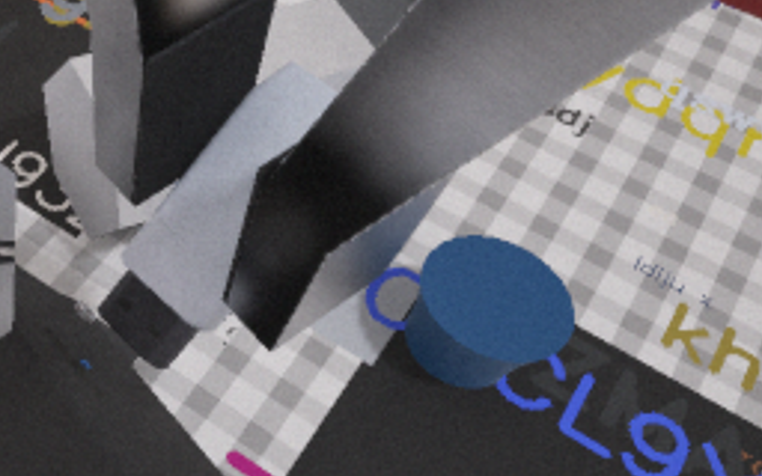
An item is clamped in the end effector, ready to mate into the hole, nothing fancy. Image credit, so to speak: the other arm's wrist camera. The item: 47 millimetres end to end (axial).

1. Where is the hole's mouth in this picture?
[72, 362]
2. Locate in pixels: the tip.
[127, 339]
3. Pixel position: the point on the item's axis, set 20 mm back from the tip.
[210, 238]
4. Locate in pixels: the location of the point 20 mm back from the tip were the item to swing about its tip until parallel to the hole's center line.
[224, 249]
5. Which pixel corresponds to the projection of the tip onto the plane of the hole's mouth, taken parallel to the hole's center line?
[87, 376]
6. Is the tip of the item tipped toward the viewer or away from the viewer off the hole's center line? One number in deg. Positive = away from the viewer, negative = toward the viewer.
5.2
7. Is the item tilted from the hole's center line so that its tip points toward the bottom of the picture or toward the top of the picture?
down
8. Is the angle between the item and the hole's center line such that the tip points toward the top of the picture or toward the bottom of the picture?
down
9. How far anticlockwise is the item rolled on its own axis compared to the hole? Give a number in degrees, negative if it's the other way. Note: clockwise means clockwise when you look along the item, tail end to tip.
0.0
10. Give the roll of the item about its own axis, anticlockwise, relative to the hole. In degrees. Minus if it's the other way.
0.0
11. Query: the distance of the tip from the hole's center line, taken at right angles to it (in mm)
3.3
